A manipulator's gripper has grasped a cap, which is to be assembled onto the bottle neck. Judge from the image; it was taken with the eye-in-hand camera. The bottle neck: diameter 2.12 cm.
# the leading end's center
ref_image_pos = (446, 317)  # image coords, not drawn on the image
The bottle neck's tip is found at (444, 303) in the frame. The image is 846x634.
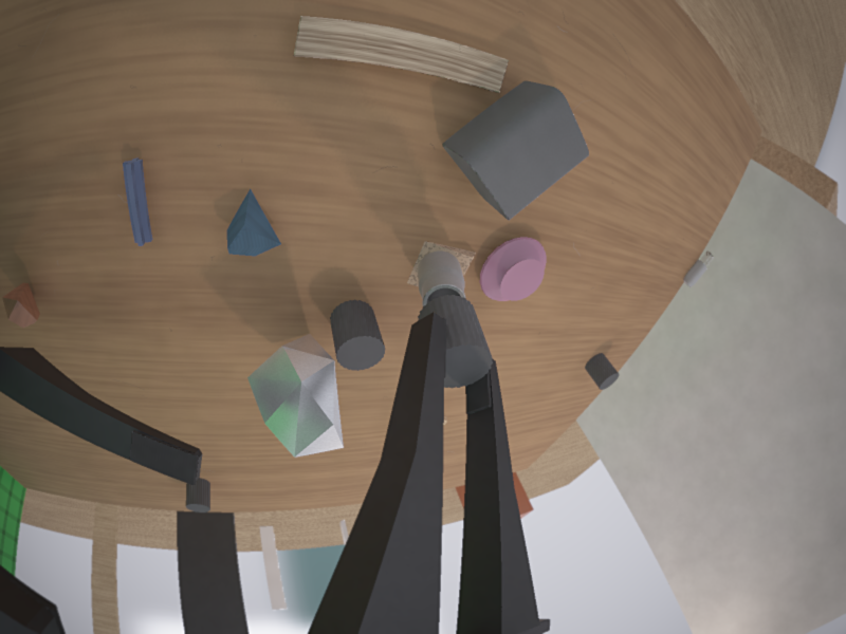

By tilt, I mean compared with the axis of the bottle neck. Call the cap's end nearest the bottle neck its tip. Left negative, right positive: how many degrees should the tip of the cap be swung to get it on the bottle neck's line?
5°
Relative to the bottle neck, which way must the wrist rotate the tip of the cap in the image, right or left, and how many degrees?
Right, 5 degrees
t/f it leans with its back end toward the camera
false
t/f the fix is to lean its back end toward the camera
true
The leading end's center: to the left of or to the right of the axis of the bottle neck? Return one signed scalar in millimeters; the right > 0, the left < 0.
-0.1
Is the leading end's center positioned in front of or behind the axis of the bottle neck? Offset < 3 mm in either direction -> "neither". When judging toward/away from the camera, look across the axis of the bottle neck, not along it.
neither
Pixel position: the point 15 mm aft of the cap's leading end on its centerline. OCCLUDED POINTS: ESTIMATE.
(453, 341)
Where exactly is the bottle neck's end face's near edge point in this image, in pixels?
(441, 285)
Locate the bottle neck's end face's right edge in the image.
(465, 300)
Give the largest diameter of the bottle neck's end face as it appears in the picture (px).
42
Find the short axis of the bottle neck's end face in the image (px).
34
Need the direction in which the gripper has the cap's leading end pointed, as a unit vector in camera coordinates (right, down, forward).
[-0.13, -0.67, 0.73]
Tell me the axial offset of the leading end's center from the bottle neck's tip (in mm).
11.5
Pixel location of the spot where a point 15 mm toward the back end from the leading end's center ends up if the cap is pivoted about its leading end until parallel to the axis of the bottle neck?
(449, 339)
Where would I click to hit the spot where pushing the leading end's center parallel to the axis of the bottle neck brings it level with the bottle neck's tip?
(444, 303)
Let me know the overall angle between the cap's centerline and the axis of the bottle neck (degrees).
8
